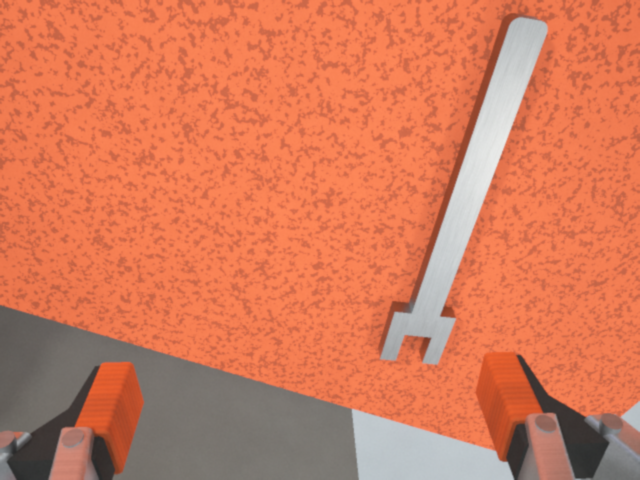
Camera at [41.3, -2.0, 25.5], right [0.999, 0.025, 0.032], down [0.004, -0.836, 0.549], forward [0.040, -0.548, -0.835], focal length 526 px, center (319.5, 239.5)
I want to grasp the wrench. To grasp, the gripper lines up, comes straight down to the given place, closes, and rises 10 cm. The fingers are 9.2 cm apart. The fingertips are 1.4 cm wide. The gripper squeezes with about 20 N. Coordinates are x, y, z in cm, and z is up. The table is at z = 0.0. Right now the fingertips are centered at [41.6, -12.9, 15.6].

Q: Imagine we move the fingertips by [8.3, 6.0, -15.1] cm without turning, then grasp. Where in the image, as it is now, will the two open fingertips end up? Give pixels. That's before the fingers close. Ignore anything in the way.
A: [388, 31] and [589, 28]

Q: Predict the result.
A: It swings in the fingers, since they grip too far from its center of mass.

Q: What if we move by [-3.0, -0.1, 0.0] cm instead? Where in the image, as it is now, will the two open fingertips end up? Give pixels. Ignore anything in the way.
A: [26, 386] and [369, 376]

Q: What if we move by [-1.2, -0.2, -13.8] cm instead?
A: [188, 166] and [375, 163]

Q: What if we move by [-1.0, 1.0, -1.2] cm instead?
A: [107, 325] and [438, 316]

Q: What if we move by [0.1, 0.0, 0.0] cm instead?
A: [143, 382] and [482, 373]

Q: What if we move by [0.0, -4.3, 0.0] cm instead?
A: [161, 476] and [453, 467]

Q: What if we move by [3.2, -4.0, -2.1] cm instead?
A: [267, 415] and [531, 407]
